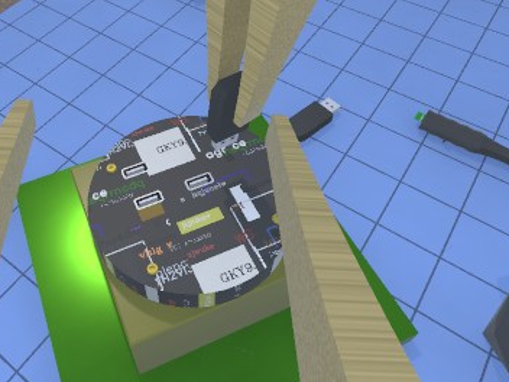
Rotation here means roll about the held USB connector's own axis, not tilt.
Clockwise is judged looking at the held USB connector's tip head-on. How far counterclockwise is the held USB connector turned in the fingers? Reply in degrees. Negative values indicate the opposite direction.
11.6

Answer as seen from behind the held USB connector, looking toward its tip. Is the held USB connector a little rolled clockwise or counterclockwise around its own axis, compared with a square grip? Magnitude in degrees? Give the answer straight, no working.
Clockwise, 11.6 degrees

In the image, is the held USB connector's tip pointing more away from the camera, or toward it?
Away

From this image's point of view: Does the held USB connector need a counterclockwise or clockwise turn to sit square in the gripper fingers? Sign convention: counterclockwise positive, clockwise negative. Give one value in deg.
11.6
